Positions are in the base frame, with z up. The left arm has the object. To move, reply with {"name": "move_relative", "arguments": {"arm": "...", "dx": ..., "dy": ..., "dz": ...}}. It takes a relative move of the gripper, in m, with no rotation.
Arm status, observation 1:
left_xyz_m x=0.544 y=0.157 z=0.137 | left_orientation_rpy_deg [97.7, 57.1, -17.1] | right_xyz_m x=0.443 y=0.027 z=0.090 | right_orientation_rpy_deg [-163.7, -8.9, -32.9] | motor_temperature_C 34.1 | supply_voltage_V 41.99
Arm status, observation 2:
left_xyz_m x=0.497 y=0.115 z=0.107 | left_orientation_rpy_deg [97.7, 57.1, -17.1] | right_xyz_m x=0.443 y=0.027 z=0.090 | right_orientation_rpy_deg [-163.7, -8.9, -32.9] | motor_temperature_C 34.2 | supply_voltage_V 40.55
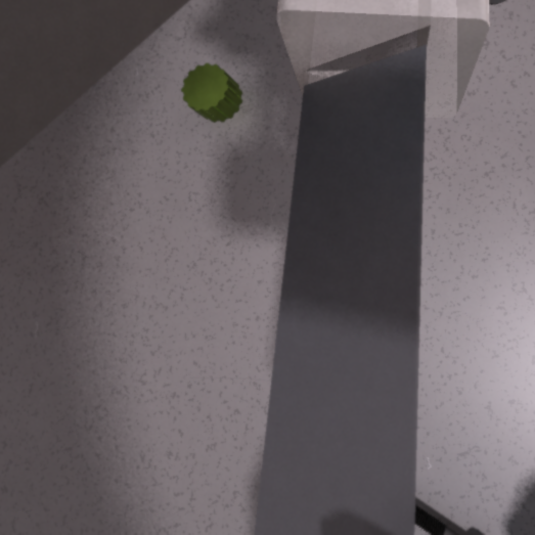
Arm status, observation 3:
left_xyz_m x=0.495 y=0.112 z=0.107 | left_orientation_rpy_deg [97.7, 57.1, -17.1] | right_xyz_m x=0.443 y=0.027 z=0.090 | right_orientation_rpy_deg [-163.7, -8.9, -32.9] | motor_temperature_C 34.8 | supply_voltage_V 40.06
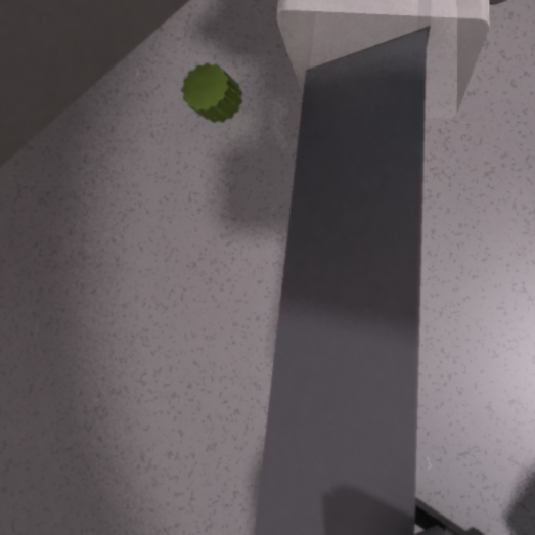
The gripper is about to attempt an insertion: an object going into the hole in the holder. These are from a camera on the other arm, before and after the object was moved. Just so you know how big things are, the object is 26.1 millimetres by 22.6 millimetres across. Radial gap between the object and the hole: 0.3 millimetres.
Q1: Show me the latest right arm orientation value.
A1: [-163.7, -8.9, -32.9]
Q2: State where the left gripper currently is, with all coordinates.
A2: x=0.495 y=0.112 z=0.107
